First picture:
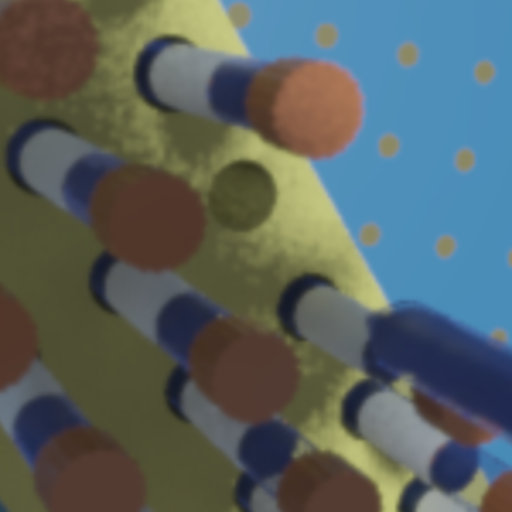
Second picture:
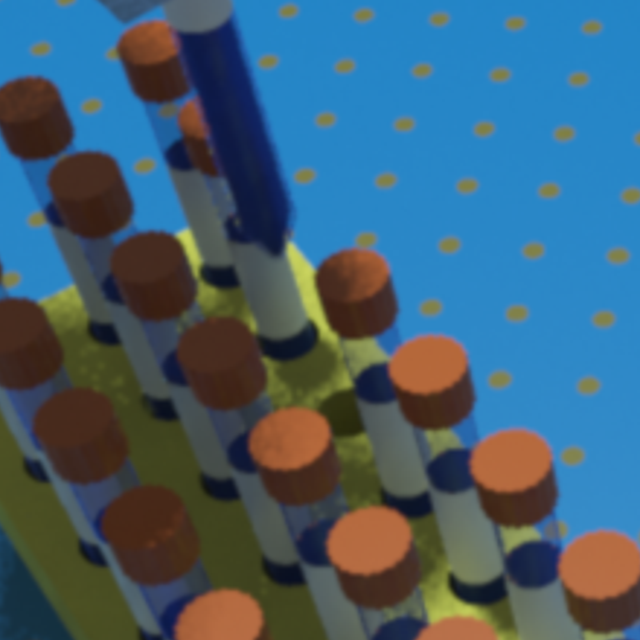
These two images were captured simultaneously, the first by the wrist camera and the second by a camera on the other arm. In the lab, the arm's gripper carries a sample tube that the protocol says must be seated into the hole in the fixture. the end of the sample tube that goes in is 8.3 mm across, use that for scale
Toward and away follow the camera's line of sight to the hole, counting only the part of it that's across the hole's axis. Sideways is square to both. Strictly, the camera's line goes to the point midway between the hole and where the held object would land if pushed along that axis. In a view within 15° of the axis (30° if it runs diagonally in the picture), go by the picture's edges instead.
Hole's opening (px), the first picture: (243, 196)
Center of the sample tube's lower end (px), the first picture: (373, 319)
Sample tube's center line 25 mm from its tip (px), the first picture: (490, 382)
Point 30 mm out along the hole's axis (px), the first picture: (333, 236)
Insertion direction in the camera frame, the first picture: [-0.43, -0.23, 0.87]
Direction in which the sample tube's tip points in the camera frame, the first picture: [-0.43, -0.23, 0.87]
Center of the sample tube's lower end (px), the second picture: (278, 255)
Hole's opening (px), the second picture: (348, 412)
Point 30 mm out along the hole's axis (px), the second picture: (307, 281)
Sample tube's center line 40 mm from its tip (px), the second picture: (205, 28)
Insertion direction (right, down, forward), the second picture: [0.02, 0.60, 0.80]
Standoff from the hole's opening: 43 mm
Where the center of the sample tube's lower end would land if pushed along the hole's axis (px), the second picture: (340, 448)
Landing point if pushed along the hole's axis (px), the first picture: (236, 245)

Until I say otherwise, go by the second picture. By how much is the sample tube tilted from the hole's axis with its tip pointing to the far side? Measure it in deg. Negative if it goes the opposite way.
0

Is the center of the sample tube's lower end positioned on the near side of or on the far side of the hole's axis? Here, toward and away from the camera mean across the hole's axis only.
Near side
